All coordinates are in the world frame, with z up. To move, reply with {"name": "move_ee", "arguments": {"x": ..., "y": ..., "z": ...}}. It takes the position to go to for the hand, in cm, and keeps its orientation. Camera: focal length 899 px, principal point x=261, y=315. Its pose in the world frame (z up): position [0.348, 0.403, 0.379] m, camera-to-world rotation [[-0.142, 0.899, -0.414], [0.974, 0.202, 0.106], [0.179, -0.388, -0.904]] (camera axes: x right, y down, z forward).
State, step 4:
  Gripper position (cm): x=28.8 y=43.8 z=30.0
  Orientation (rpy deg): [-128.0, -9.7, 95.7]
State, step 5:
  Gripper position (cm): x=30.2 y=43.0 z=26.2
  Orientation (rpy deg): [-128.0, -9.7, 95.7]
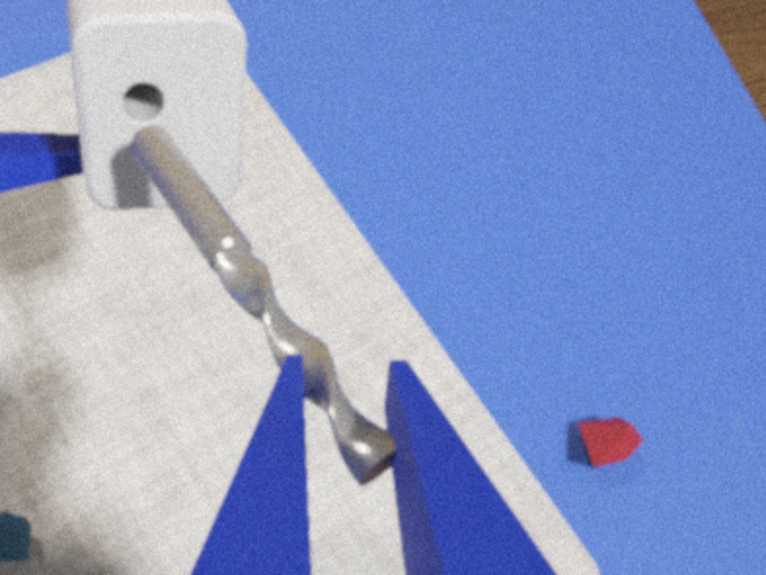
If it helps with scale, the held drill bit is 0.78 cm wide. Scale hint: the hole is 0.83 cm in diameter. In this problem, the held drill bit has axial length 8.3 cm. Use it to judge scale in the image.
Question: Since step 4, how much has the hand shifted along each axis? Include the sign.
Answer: x=1.4 y=-0.8 z=-3.8
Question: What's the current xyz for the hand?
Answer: x=30.2 y=43.0 z=26.2
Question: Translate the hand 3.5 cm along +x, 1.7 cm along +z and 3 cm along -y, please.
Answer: {"name": "move_ee", "arguments": {"x": 33.7, "y": 40.0, "z": 27.9}}
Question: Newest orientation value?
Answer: [-128.0, -9.7, 95.7]
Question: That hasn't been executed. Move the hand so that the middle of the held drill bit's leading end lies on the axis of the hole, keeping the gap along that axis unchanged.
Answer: {"name": "move_ee", "arguments": {"x": 30.1, "y": 43.0, "z": 26.4}}
